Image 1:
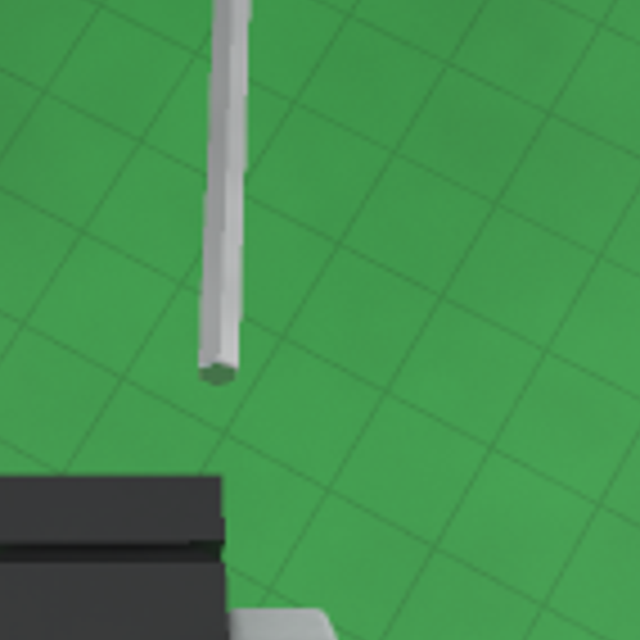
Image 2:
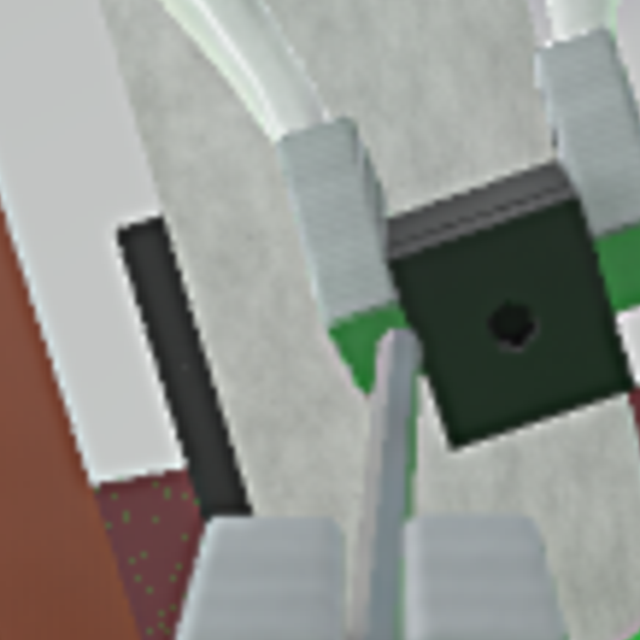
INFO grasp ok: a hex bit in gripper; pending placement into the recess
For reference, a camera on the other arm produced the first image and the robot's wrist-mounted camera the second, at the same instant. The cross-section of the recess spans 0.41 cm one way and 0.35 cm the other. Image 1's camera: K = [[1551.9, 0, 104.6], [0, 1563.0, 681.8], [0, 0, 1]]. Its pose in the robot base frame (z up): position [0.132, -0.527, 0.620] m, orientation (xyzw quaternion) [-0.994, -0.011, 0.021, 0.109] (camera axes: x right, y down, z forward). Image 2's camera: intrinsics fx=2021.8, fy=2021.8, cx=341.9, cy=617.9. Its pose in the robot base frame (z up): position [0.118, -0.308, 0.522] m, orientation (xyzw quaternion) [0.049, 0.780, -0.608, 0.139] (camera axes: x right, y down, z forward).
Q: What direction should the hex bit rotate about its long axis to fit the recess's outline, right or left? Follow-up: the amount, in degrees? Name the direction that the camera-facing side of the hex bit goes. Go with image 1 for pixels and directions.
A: Unclear from this view: probably between 5° left and 29° right. I'd look again from closer, or from another side.

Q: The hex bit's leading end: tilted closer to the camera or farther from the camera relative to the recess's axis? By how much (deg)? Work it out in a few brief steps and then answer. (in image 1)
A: Leading end at (217, 374)
30 mm back along its center line: (228, 95)
If it were straight, that would be at (205, 67)
The difference has a component of 26.5 px farther from the camera
At about 8.01 px/mm, that's 26.5 / 8.01 = 3.3 mm
Its rear end leans asin(3.3 / 30) = 6° that way, so its leading end points closer to the camera
So: 6° closer

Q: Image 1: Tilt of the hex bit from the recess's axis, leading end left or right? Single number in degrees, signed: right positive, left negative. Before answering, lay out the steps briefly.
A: Leading end at (217, 374)
30 mm back along its center line: (228, 95)
If it were straight, that would be at (205, 67)
The difference has a component of 23.1 px right
At about 11.49 px/mm, that's 23.1 / 11.49 = 2.0 mm
Its rear end leans asin(2.0 / 30) = 4° that way, so its leading end points left
So: -4

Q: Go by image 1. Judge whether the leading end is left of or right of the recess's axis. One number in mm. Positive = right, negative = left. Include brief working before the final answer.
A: Leading end at (217, 374), recess at (102, 527)
Gap along the axis ≈ 11.4 mm
Pushed straight in, it lands at (222, 504)
Its miss has a component of 120.8 px right
Scale that way ≈ 12.72 px/mm
Offset = 120.8 / 12.72 = 9.5 mm
So: 9.5

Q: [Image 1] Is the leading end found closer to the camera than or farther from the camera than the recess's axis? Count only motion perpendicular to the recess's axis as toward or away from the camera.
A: Closer

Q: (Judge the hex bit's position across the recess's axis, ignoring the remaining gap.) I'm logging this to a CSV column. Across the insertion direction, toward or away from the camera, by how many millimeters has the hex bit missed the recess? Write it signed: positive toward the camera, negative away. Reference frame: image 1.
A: 3.5

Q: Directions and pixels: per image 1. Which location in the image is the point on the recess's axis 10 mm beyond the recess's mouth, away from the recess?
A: (101, 415)

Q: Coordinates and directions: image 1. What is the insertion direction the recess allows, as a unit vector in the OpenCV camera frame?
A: [0.01, 0.94, -0.33]

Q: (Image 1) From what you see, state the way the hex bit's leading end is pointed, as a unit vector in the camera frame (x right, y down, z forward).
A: [-0.06, 0.90, -0.43]

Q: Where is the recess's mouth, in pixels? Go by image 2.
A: (513, 326)

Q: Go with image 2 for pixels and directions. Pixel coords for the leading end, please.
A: (400, 346)

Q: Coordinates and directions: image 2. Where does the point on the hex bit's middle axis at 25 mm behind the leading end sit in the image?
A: (390, 466)

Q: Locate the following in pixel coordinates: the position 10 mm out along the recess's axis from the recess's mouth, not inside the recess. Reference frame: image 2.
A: (520, 352)

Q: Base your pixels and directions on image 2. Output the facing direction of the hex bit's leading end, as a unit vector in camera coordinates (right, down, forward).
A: [0.05, -0.47, 0.88]

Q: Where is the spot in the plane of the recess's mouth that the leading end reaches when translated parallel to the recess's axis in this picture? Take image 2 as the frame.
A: (399, 317)

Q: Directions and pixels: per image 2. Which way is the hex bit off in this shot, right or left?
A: It's off to the left.

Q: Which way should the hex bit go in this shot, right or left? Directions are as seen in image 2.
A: It should go right.
